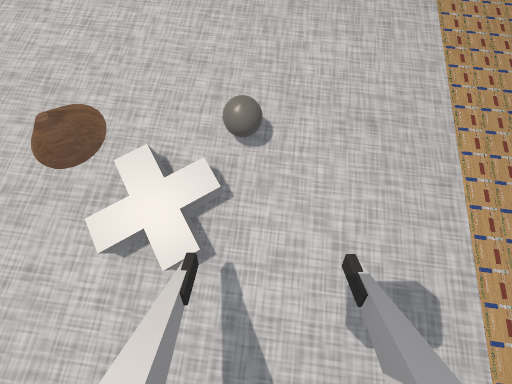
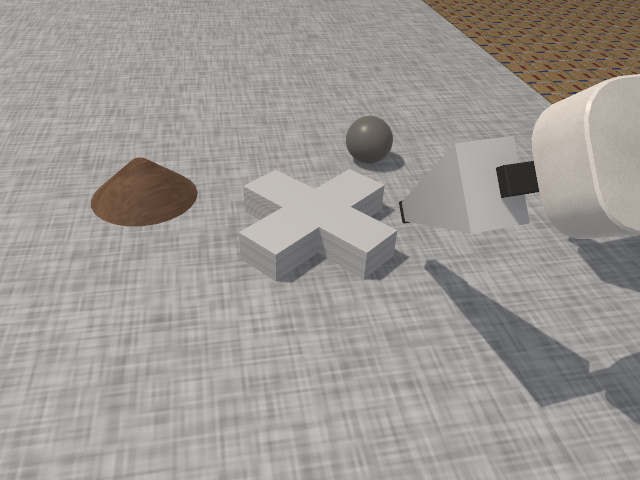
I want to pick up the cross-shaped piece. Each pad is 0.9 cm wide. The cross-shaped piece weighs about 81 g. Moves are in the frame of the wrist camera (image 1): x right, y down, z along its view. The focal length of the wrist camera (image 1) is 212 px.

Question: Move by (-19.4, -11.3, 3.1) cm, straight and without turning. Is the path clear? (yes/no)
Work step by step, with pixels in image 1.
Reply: Path of the gripper's tip: (270, 259) to (19, 101)
Height above the table: 3.5 cm to 3.5 cm
Nothing is in the way.
Answer: yes
